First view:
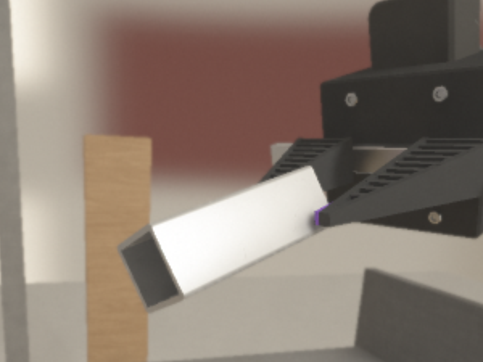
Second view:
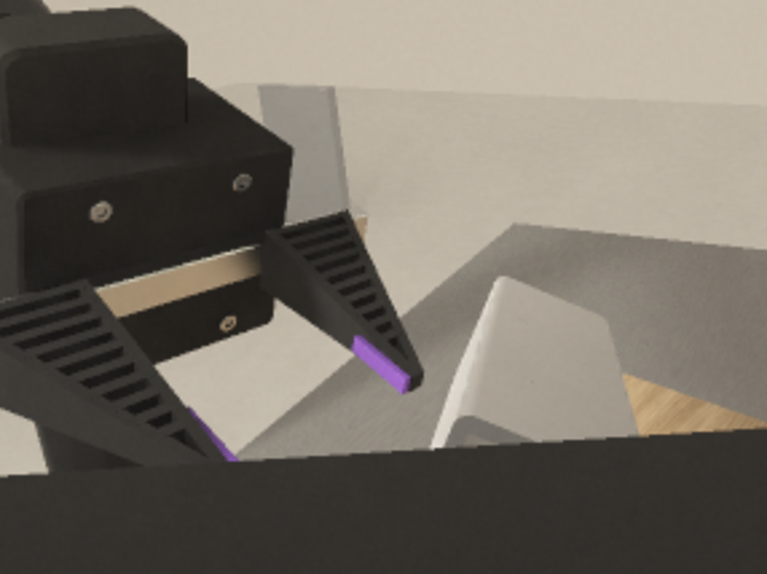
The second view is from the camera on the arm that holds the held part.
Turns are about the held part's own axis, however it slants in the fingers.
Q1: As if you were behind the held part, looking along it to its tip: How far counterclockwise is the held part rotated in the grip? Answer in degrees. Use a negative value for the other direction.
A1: -27

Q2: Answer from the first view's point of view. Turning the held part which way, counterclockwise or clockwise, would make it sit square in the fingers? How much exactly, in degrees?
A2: 27° clockwise

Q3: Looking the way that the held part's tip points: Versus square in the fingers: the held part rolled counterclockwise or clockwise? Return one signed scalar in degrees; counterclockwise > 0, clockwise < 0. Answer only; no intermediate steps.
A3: -27

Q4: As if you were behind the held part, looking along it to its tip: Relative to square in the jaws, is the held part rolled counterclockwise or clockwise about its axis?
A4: Clockwise
